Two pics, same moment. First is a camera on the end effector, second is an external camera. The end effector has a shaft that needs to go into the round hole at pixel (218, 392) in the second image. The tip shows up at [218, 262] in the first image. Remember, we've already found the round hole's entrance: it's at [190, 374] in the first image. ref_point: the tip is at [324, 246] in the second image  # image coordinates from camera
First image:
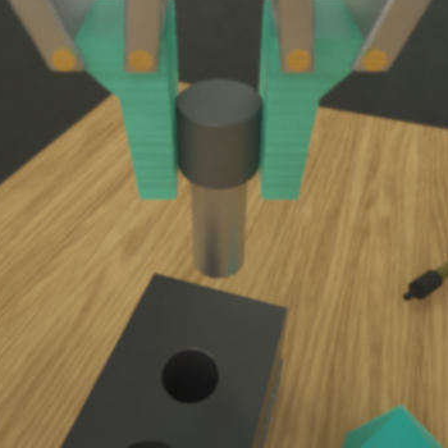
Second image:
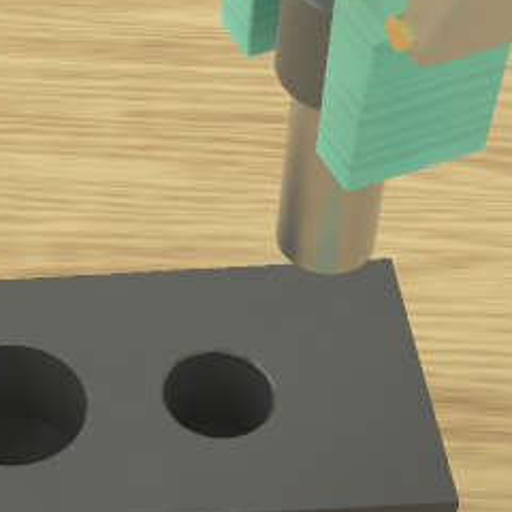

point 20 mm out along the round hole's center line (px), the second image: [225, 315]

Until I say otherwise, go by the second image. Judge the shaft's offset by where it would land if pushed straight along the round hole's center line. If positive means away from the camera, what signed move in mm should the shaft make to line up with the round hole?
+1.9 mm

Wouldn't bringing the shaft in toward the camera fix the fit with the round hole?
No

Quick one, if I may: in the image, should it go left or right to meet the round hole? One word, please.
left
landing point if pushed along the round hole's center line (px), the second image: [302, 412]
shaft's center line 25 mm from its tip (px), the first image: [218, 200]
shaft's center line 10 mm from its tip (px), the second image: [329, 201]
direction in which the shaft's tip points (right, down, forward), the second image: [0.05, 0.75, 0.67]
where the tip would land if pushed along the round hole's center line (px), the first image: [218, 344]
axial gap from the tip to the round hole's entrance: 0.0412 m
